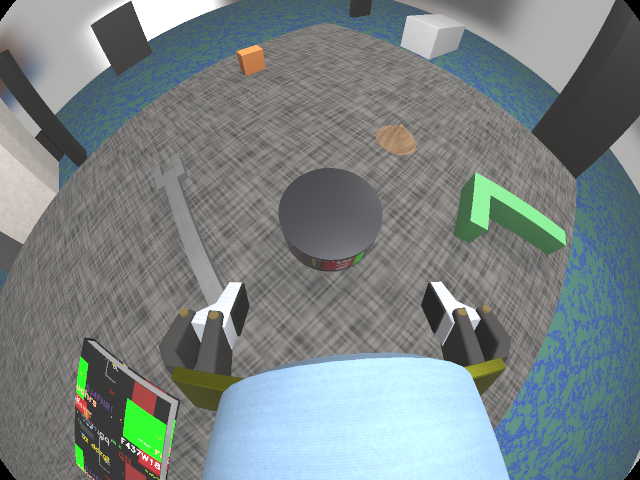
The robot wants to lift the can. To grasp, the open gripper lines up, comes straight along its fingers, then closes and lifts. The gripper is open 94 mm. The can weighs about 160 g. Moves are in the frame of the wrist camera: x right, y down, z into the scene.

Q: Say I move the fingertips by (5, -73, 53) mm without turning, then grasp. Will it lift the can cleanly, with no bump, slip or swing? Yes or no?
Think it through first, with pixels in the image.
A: Open fingertips: (275, 180) and (400, 182)
Their height above the table: 61 mm
Way in: clear.
Between the pads: nothing. They close 26 mm to the side of it.
Answer: No

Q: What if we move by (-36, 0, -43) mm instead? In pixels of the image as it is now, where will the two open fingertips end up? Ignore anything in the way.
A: (139, 310) and (380, 325)

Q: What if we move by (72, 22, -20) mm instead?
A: (393, 351) and (531, 325)

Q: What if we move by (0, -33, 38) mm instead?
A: (263, 232) and (402, 233)

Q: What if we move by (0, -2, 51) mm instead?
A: (267, 276) and (396, 276)

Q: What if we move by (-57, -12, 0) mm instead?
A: (159, 268) and (319, 274)

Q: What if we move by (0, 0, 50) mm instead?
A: (267, 279) and (396, 279)

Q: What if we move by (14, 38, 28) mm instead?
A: (283, 342) and (420, 337)

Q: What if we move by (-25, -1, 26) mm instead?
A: (223, 283) and (370, 285)
